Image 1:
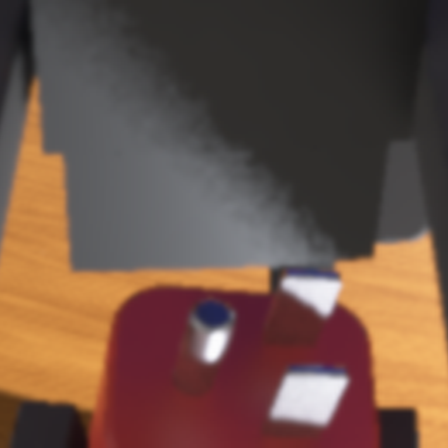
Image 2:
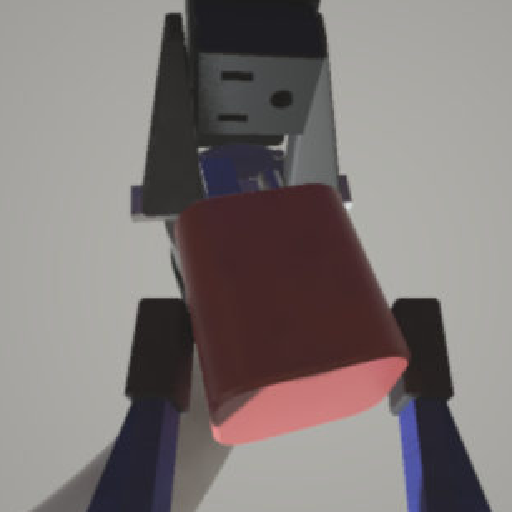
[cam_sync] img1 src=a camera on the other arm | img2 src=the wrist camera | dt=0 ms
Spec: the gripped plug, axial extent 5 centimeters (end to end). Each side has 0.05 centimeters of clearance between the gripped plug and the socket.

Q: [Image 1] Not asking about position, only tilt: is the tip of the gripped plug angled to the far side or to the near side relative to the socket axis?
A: Near side
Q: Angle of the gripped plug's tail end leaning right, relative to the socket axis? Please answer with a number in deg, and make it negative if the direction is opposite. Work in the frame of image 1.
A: -8
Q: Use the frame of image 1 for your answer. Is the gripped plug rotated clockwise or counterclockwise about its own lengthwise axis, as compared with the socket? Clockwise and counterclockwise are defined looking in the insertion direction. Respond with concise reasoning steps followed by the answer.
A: Across its tip, its midline runs from (190, 312) to (343, 322)
Matched to the socket, that would run from (191, 316) to (343, 318)
So it's rolled about 4° counterclockwise
Answer: Counterclockwise
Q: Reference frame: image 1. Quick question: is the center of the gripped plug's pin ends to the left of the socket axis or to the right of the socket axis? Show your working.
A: Tip at (267, 318), socket at (213, 178)
Gap along the axis ≈ 22.9 mm
Pushed straight in, it lands at (277, 175)
Its miss has a component of 63.3 px right
Scale that way ≈ 10.46 px/mm
Offset = 63.3 / 10.46 = 6.1 mm
Answer: Right
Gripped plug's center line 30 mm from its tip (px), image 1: (225, 433)
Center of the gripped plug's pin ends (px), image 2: (240, 179)
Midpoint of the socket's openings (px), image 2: (257, 98)
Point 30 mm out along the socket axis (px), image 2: (272, 207)
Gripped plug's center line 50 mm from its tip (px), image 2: (309, 403)
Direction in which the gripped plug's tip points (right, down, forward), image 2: [-0.27, -0.82, 0.51]
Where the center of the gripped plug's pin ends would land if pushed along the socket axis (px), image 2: (231, 97)
